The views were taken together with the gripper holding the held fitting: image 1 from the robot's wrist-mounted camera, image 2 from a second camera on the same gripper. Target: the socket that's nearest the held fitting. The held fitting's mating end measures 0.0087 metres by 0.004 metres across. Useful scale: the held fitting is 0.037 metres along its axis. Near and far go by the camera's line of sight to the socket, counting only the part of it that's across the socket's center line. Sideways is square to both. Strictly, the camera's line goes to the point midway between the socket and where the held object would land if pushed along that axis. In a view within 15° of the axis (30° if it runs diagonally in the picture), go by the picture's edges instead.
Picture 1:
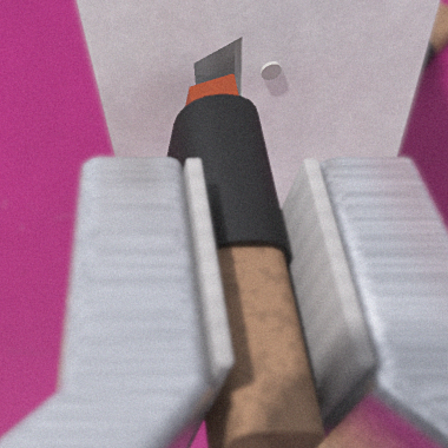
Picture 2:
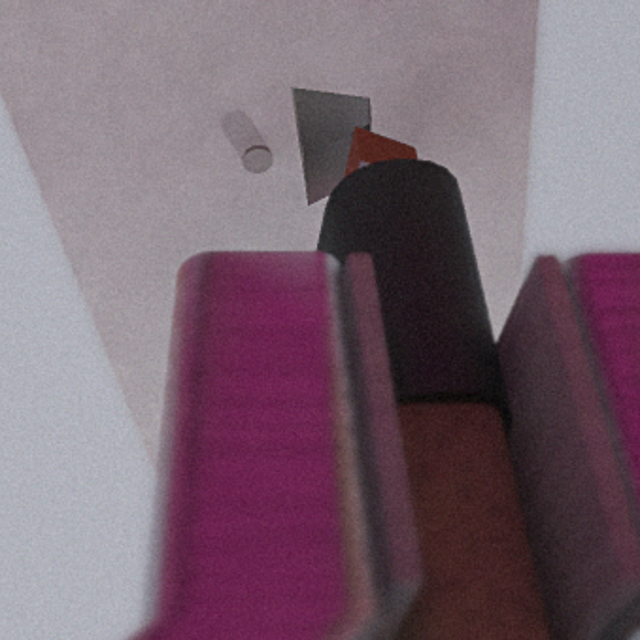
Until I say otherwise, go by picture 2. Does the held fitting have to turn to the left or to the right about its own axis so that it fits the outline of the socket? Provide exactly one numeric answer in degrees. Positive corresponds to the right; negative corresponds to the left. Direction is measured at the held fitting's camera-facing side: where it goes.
-15

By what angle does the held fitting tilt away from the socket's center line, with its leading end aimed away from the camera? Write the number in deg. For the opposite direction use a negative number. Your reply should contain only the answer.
-2

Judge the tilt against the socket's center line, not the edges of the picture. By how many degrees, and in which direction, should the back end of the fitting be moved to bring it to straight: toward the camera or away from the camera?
2°, toward the camera

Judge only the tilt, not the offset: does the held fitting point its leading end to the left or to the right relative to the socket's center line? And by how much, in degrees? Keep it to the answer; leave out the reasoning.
Left, 1 degree

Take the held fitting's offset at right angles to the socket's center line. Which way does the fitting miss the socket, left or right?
right
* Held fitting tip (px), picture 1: [203, 107]
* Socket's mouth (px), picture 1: [218, 80]
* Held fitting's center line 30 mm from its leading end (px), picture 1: [249, 373]
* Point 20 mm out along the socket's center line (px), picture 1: [254, 237]
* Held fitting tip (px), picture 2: [373, 179]
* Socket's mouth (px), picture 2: [336, 143]
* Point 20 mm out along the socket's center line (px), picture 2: [362, 378]
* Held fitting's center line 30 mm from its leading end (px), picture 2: [446, 603]
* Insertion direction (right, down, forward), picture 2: [0.03, -0.84, 0.55]
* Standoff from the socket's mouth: 4 mm
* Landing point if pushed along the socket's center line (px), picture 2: [368, 141]
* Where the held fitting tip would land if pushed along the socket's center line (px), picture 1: [198, 82]

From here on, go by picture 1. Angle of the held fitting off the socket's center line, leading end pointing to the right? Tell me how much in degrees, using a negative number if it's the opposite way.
+1
